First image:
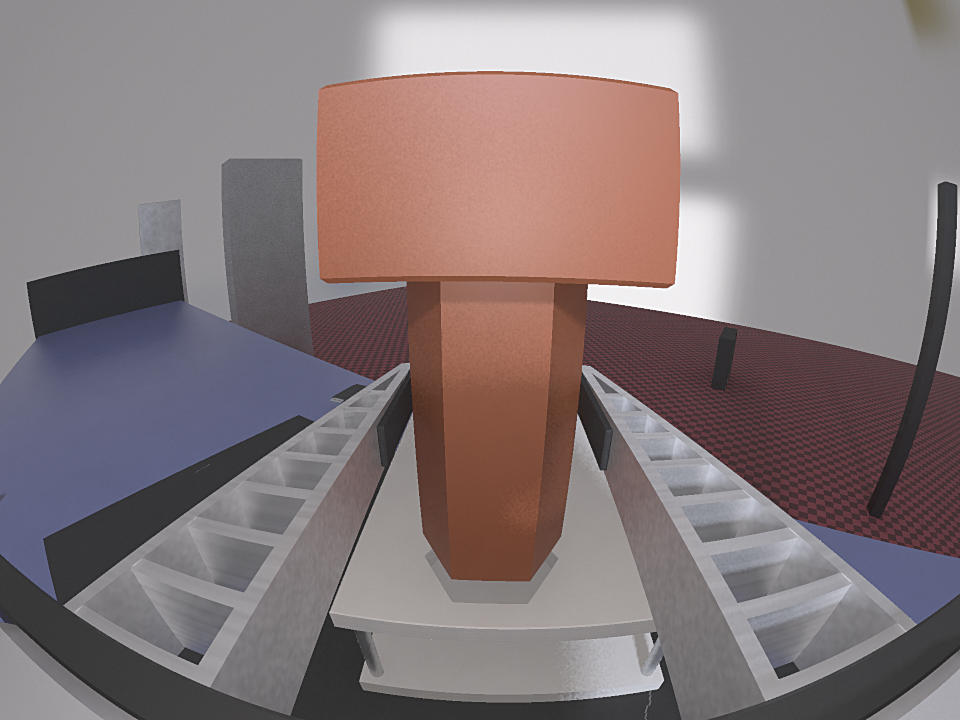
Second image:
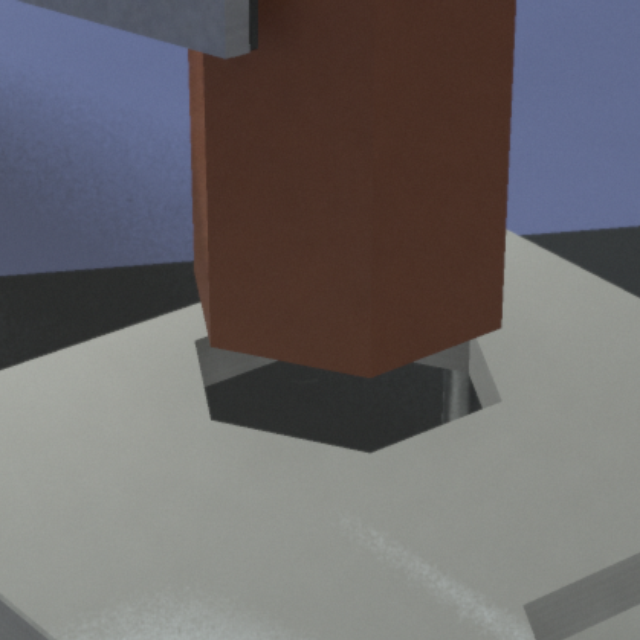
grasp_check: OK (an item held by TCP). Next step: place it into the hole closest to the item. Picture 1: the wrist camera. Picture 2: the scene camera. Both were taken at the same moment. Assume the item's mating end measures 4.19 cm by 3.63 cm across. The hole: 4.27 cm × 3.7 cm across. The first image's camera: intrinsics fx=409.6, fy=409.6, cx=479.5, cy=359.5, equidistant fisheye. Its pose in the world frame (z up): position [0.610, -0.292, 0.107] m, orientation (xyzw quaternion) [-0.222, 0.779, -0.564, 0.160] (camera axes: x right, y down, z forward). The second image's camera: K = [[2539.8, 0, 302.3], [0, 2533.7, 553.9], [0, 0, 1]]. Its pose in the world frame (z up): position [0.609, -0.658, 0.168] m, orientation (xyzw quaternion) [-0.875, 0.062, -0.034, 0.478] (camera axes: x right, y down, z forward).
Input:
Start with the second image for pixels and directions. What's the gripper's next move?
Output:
It's lined up and straight, so slide it straight in.
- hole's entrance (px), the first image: (491, 558)
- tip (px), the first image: (492, 536)
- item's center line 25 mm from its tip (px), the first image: (493, 468)
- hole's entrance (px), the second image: (345, 370)
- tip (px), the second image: (344, 299)
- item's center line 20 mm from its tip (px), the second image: (345, 153)
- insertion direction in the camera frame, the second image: [0.00, 0.84, 0.54]
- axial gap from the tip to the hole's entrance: 10 mm
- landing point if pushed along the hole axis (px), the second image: (343, 369)
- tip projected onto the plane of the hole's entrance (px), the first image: (491, 559)
